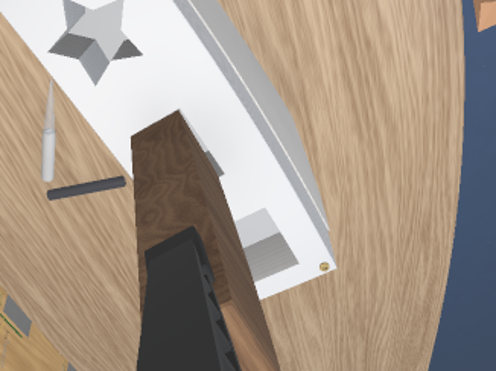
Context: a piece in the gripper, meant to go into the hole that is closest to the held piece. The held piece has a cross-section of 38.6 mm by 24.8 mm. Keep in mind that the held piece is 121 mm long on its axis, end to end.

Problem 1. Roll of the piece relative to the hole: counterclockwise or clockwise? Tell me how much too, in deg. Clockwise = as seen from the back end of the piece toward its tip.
4 deg clockwise

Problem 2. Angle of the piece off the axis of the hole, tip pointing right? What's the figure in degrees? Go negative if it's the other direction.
-10

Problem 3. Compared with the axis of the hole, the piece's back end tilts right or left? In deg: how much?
10 deg right

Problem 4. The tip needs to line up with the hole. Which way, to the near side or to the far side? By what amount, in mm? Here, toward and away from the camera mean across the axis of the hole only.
1 mm to the far side

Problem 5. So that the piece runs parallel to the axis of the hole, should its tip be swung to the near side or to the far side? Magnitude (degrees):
3 deg to the near side

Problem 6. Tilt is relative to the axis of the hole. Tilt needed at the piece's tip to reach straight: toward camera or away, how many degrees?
Toward, 3°
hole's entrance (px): [179, 154]
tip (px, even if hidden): [175, 155]
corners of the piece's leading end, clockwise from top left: [132, 136], [177, 110], [215, 173], [172, 196]
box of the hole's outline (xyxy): [133, 107, 224, 196]
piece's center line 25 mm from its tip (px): [181, 182]
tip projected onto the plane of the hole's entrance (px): [175, 151]
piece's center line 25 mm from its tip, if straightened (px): [170, 183]
